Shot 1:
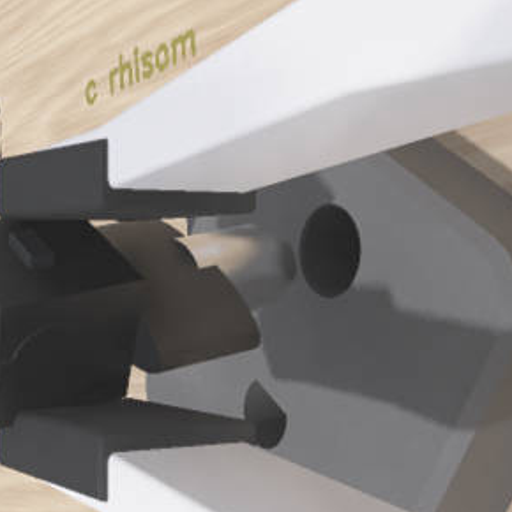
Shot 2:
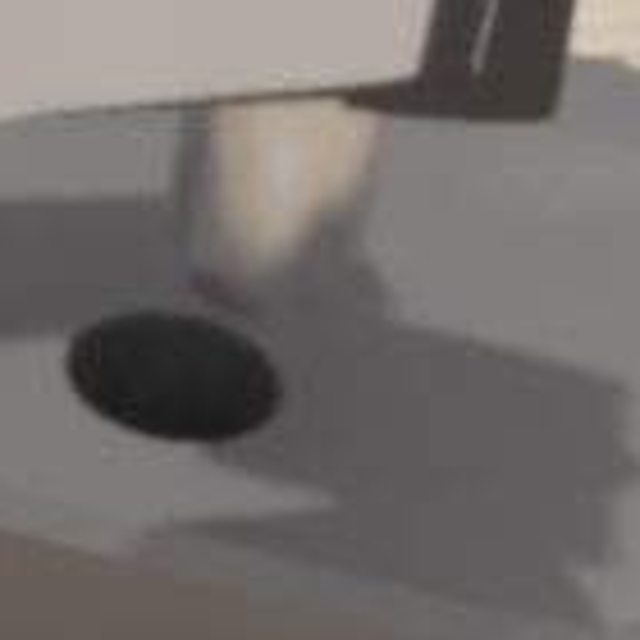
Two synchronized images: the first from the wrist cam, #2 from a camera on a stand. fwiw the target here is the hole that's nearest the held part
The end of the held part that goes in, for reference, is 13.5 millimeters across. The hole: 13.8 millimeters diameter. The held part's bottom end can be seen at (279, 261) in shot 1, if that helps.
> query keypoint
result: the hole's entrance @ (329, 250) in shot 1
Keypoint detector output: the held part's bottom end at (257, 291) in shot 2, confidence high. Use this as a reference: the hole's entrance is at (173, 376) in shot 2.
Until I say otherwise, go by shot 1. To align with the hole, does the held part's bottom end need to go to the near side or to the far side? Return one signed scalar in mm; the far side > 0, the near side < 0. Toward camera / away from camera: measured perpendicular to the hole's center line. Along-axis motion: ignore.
-6

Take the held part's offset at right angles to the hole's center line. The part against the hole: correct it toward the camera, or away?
toward the camera

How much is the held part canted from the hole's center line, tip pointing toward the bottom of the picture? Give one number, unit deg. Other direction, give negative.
-10

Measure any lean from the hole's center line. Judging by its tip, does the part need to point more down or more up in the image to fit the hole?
down

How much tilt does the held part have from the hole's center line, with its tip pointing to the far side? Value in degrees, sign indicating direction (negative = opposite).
-1

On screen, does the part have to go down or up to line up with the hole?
Up

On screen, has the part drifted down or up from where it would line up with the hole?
Down
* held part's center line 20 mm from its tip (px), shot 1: (171, 284)
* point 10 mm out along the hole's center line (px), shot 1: (277, 250)
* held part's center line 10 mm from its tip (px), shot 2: (277, 152)
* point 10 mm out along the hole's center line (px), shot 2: (197, 252)
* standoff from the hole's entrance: 5 mm
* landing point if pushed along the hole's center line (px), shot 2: (244, 354)
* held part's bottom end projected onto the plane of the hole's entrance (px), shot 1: (305, 261)

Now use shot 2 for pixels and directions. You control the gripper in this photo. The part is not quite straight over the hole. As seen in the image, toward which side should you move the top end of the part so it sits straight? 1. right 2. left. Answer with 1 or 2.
1
